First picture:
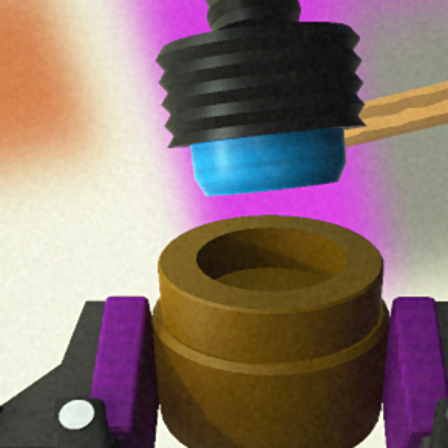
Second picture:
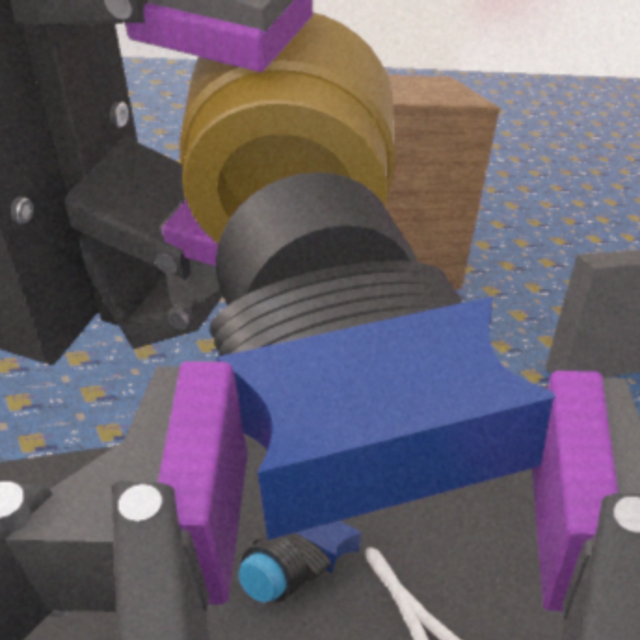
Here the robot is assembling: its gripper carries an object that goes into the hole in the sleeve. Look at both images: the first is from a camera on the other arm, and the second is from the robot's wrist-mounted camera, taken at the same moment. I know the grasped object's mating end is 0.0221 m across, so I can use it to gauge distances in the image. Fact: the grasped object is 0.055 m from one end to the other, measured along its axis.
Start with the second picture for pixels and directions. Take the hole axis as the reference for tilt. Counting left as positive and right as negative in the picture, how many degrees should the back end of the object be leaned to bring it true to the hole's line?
17°

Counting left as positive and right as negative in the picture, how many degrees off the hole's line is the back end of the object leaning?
-17°

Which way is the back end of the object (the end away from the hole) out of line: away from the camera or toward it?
Toward it

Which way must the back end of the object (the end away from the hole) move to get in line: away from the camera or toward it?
Away from the camera

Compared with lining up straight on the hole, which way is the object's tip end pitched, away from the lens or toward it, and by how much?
Away from the lens, 8°

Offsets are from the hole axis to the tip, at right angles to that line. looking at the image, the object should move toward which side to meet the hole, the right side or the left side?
the left side
